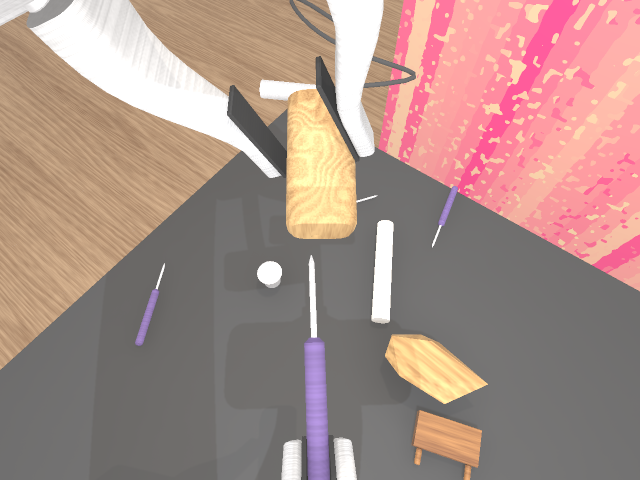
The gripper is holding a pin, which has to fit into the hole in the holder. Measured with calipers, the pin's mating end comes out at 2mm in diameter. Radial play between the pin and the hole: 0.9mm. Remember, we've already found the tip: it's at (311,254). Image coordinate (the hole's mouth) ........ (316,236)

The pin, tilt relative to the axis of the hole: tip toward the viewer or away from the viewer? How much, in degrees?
3° away

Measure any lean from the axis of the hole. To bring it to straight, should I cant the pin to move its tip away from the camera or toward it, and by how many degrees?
Tip toward the camera, 3°

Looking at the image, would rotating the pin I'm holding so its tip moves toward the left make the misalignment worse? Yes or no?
Yes

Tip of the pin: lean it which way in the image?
Right

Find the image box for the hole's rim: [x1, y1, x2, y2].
[311, 234, 322, 237]

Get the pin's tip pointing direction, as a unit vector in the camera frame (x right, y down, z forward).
[-0.04, -0.96, 0.28]

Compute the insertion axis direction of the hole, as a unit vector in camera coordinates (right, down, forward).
[-0.01, -0.97, 0.23]

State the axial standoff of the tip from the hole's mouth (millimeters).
6

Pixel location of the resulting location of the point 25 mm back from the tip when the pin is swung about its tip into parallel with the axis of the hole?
(311,329)

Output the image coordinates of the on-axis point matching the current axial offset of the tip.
(316,253)
